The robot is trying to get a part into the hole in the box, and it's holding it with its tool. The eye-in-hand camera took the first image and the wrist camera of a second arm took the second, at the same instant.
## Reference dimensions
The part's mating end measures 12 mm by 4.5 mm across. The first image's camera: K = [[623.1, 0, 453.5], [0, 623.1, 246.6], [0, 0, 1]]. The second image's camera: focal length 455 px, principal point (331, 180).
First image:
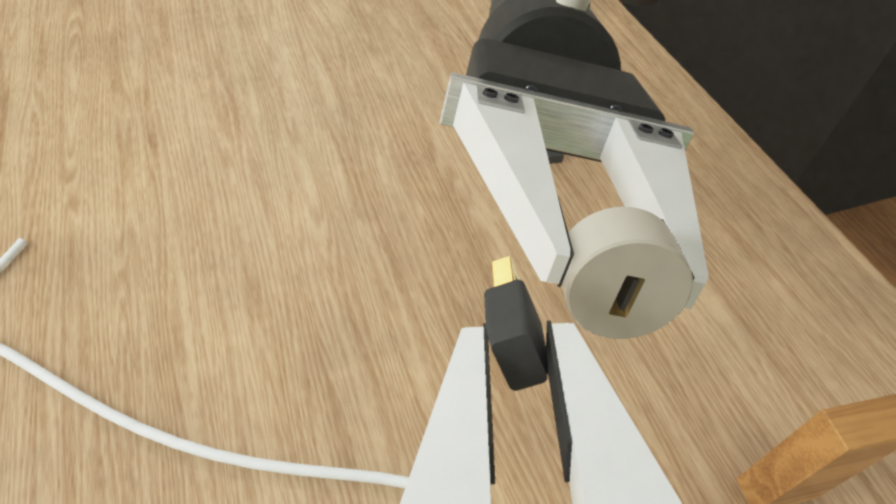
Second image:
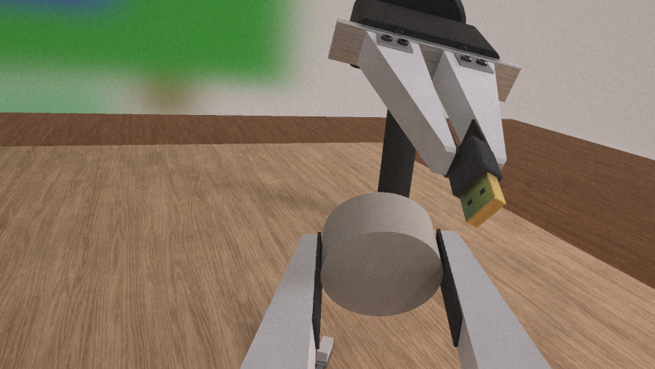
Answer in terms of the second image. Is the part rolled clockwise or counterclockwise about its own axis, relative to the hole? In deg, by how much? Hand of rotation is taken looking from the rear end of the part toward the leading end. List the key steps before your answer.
Across its leading end, its midline runs from (471, 225) to (501, 200)
Matched to the hole, that would run from (482, 228) to (489, 197)
So it's rolled about 35° counterclockwise
Answer: counterclockwise, 35°
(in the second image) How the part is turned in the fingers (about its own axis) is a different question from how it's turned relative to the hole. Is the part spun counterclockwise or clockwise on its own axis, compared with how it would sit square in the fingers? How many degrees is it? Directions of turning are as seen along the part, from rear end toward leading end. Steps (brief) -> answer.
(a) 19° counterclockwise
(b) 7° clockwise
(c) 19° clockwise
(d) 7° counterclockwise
Across its leading end, its midline runs from (471, 225) to (501, 200)
Square in the fingers, that would run from (476, 227) to (495, 198)
So it's rolled about 19° counterclockwise
Answer: a
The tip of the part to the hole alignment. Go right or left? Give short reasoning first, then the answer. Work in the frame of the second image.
Leading end at (485, 213), hole at (378, 237)
Gap along the axis ≈ 6.0 mm
Pushed straight in, it lands at (491, 227)
Its miss has a component of 112.1 px right
Scale that way ≈ 3.62 px/mm
Offset = 112.1 / 3.62 = 31.0 mm
Answer: left
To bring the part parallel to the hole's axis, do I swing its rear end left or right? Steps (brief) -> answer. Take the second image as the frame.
Leading end at (485, 213)
30 mm back along its center line: (466, 152)
If it were straight, that would be at (463, 157)
The difference has a component of 4.2 px right
At about 3.05 px/mm, that's 4.2 / 3.05 = 1.4 mm
Its rear end leans asin(1.4 / 30) = 3° that way, so its leading end points left
Answer: left
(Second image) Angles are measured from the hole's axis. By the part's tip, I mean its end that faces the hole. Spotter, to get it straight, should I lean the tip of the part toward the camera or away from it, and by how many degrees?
Toward the camera, 4°
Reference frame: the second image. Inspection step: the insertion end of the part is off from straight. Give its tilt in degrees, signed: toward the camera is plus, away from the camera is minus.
-4°
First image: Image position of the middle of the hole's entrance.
(626, 296)
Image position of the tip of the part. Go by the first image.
(509, 279)
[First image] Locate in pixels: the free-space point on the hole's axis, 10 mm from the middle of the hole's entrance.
(636, 323)
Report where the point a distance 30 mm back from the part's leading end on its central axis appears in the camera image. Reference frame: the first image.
(519, 363)
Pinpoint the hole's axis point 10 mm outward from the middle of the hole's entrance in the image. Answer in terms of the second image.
(376, 215)
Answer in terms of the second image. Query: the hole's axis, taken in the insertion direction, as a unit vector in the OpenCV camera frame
[-0.02, 0.58, -0.81]
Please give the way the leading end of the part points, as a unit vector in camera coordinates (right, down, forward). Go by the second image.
[-0.05, 0.64, -0.77]
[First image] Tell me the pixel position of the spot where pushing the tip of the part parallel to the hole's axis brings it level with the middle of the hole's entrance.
(508, 264)
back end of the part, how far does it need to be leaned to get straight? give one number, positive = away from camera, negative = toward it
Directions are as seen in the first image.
+4°
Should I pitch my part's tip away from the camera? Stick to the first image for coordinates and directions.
No.
